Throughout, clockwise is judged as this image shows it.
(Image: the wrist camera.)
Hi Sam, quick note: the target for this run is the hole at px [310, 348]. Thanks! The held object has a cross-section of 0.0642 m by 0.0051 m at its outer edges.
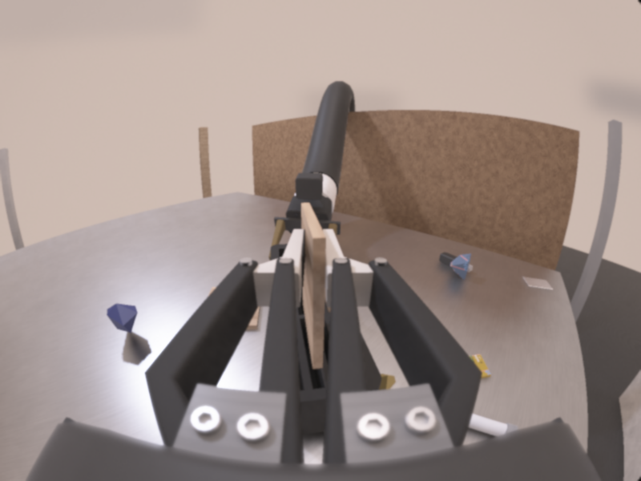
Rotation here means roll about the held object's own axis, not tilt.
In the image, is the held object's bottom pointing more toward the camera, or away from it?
away

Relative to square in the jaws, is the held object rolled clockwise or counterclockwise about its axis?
counterclockwise

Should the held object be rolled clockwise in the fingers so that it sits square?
yes
